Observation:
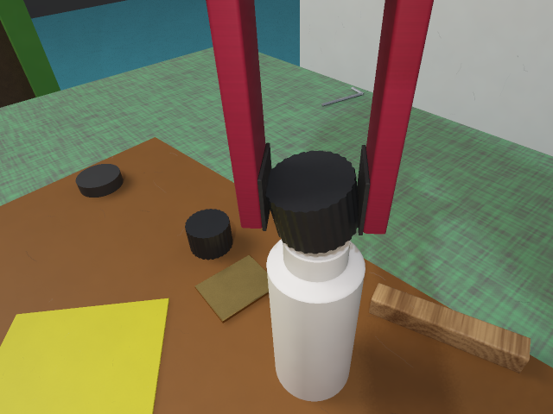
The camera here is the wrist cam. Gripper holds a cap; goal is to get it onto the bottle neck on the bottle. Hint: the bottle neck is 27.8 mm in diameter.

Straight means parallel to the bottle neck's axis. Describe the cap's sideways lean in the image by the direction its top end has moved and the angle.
Left, 9°
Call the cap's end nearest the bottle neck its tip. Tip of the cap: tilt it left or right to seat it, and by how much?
Left by 9°
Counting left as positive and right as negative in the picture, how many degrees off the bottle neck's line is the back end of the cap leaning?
9°
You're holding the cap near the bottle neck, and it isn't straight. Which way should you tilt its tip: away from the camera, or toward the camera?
toward
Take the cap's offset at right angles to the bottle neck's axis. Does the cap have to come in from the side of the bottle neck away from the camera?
Yes
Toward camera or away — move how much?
1 mm toward the camera.
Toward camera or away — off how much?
1 mm away from the camera.
